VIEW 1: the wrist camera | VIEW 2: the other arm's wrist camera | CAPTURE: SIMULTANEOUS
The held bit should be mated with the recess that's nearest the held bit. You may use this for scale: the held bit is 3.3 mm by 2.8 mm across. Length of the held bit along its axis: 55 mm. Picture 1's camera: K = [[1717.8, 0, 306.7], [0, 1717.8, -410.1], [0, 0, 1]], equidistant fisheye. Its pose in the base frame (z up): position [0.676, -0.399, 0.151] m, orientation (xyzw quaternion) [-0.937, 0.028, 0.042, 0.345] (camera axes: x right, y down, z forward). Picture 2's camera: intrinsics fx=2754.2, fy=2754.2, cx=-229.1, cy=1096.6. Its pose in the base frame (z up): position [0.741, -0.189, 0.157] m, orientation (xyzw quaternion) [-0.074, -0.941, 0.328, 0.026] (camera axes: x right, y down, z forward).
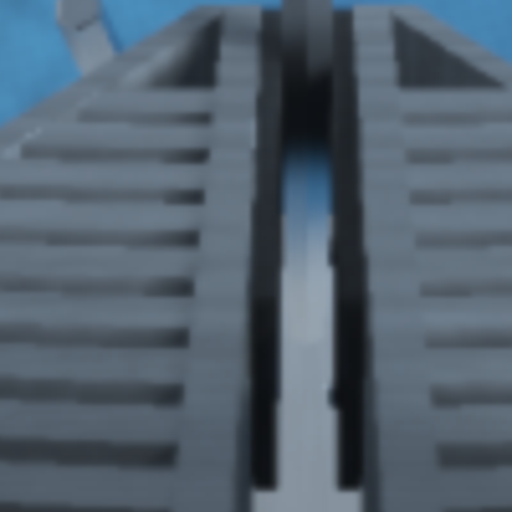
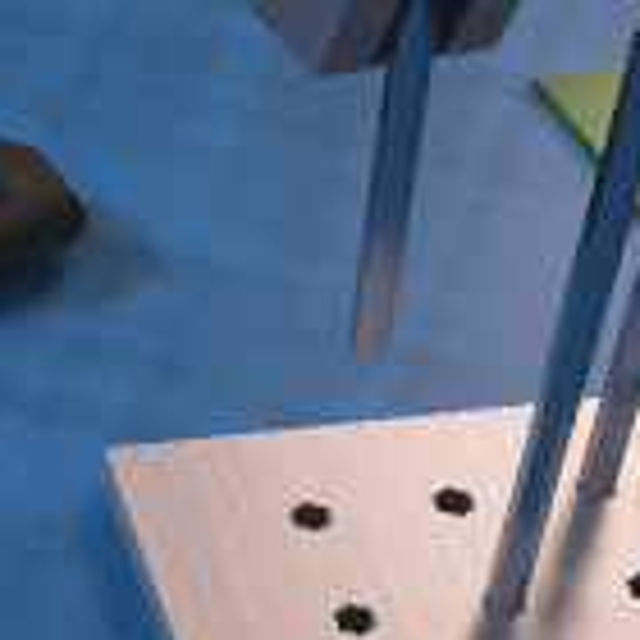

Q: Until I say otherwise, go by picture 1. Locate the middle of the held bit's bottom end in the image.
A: [307, 327]
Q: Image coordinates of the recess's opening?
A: [346, 393]
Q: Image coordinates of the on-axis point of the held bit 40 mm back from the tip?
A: [307, 58]
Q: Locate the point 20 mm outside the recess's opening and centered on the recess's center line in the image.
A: [325, 332]
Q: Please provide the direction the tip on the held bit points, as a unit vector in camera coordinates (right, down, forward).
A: [0.00, 0.73, 0.68]
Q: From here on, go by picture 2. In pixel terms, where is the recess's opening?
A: [311, 516]
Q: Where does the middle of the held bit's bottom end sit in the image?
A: [369, 345]
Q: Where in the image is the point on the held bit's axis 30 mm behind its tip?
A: [414, 28]
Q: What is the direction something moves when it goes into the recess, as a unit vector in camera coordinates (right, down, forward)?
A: [0.00, 0.62, 0.78]
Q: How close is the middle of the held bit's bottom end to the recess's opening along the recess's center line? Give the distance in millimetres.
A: 18.1 mm
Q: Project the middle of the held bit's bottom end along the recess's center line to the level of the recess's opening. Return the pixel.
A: [332, 522]
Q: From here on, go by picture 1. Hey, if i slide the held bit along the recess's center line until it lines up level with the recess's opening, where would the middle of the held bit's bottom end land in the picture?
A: [327, 382]
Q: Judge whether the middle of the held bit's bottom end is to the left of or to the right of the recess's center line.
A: Left
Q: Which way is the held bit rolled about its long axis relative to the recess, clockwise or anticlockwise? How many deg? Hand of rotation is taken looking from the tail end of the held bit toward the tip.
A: Can't tell exactly from this view: probably between 19 degrees clockwise and 14 degrees anticlockwise. I'd look again from closer, or from another side.
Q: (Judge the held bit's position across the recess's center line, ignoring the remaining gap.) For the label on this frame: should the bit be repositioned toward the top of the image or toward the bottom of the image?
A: Bottom
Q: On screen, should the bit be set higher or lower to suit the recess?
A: lower
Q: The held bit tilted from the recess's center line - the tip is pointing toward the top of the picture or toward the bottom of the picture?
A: Down
